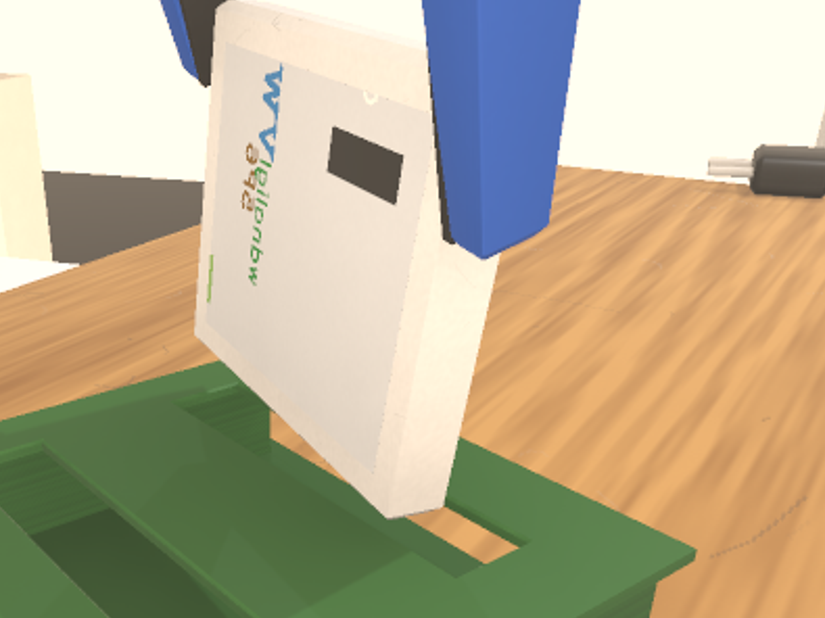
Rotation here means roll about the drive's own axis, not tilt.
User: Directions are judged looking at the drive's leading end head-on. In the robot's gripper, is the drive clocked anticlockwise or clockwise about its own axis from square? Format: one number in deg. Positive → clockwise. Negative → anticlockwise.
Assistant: -0.9
